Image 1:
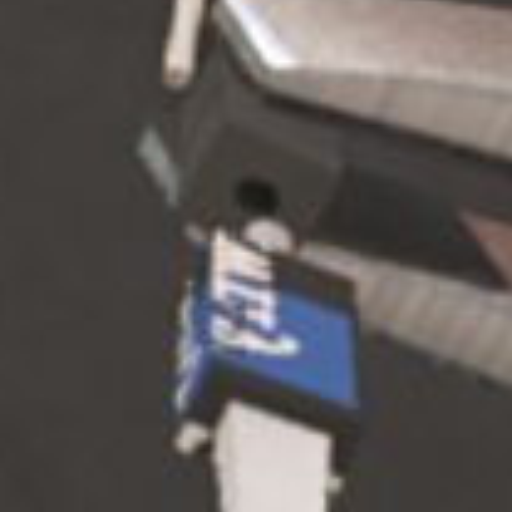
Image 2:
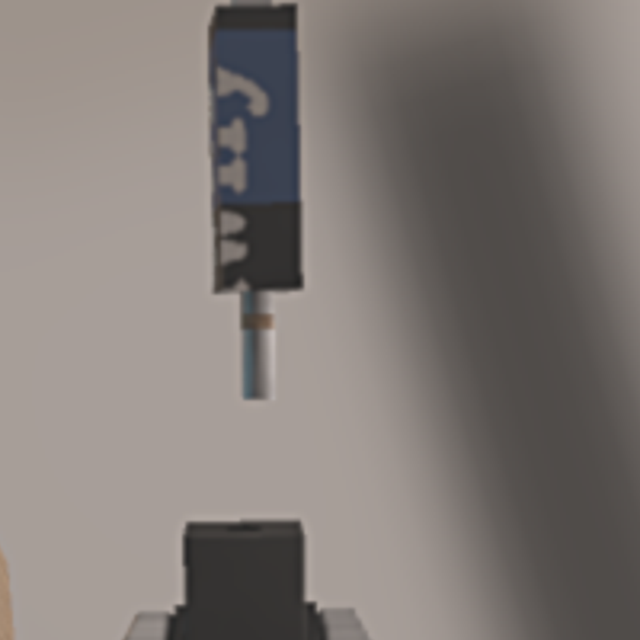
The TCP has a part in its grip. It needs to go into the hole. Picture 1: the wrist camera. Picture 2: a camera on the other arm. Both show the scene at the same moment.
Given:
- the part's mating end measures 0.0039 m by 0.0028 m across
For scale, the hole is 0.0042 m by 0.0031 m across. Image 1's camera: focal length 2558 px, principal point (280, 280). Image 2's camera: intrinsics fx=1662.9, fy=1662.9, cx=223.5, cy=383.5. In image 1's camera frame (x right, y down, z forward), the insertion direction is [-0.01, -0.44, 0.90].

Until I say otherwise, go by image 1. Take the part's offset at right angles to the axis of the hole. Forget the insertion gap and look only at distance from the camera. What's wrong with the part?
Too close to the camera.
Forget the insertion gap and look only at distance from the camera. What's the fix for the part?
Move it away from the camera.
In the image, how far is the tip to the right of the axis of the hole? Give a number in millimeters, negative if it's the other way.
0.9
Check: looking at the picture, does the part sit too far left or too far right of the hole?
Too far right
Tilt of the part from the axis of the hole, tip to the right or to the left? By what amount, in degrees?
0°
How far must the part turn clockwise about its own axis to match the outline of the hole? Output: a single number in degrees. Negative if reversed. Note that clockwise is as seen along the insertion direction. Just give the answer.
4
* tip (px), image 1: (268, 238)
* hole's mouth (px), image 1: (256, 196)
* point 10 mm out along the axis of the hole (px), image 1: (257, 247)
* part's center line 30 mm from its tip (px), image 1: (271, 422)
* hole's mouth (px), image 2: (243, 528)
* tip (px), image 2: (259, 399)
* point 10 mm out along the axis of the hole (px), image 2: (240, 410)
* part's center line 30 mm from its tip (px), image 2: (251, 41)
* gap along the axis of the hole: 10.9 mm
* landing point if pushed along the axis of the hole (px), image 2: (262, 528)
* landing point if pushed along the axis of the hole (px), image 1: (267, 182)
